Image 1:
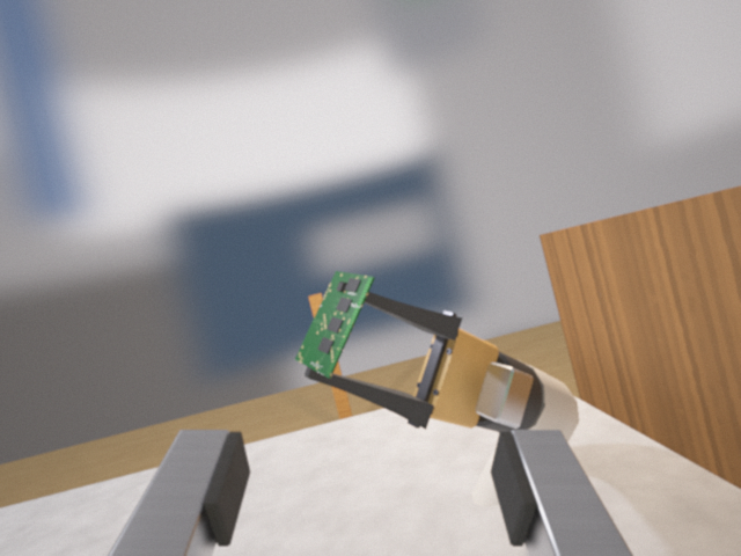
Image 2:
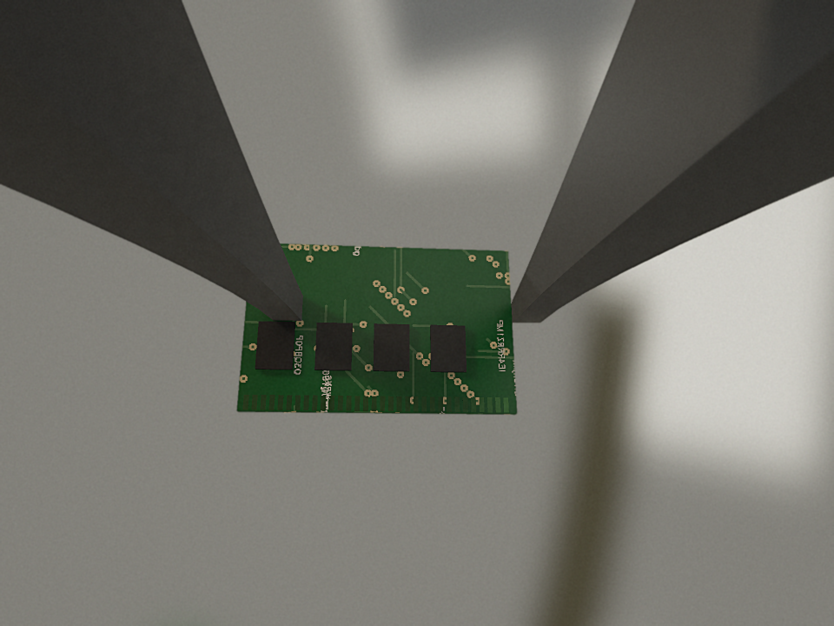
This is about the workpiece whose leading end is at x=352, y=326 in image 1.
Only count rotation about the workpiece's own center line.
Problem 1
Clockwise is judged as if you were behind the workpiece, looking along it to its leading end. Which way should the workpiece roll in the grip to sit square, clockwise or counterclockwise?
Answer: clockwise
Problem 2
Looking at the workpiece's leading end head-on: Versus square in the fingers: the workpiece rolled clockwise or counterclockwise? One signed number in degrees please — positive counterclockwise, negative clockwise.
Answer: -5
